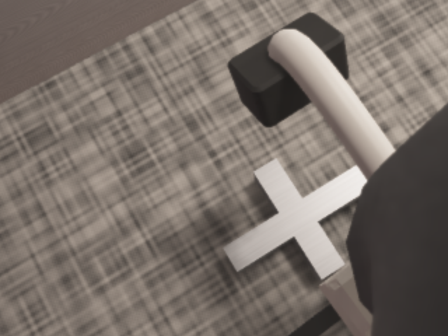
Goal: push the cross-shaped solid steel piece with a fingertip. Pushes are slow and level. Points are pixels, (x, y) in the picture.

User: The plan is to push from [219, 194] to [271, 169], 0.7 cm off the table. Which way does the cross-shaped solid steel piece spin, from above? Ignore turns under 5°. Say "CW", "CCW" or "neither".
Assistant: CW

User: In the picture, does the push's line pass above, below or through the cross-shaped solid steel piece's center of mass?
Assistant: Above it

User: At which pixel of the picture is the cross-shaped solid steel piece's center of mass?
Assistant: [297, 219]

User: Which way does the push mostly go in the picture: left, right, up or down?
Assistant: right
